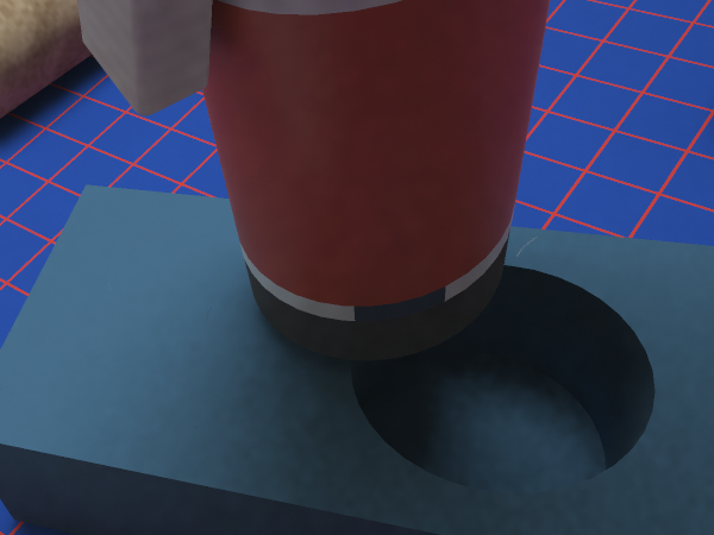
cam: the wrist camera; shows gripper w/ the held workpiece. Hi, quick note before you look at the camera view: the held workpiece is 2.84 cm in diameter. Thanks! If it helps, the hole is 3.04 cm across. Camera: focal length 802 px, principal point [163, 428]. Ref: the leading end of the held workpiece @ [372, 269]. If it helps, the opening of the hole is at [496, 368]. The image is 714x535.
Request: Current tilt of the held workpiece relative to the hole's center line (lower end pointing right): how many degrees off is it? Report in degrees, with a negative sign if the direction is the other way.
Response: 4

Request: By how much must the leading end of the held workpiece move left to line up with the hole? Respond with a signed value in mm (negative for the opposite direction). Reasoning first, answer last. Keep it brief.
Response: Lower end at [372, 269], hole at [496, 368]
Gap along the axis ≈ 1.6 mm
Pushed straight in, it lands at [371, 278]
Its miss has a component of 139.4 px left
Scale that way ≈ 9.25 px/mm
Offset = 139.4 / 9.25 = 15.1 mm
Answer: -15.1

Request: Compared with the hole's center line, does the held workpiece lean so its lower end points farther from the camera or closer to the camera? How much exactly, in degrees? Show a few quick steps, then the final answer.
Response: If it were straight, the held workpiece would be seen about 44° from end-on
It's seen about 40° from end-on
Its top leans 44 - 40 = 4° closer to the camera, so its lower end points farther from the camera
Answer: 4° farther

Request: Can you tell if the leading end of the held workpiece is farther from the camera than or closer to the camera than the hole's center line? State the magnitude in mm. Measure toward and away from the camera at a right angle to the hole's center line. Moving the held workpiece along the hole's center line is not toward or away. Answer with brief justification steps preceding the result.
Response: Lower end at [372, 269], hole at [496, 368]
Gap along the axis ≈ 1.6 mm
Pushed straight in, it lands at [371, 278]
Its miss has a component of 72.1 px farther from the camera
Scale that way ≈ 6.79 px/mm
Offset = 72.1 / 6.79 = 10.6 mm
Answer: 10.6 mm farther

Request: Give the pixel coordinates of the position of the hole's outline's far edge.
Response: [509, 265]

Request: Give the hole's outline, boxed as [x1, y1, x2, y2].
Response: [351, 264, 653, 492]

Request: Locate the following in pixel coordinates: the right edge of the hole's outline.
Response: [654, 391]

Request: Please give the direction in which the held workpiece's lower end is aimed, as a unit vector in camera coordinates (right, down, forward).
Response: [0.25, 0.48, 0.84]

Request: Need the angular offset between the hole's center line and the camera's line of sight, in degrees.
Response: 39
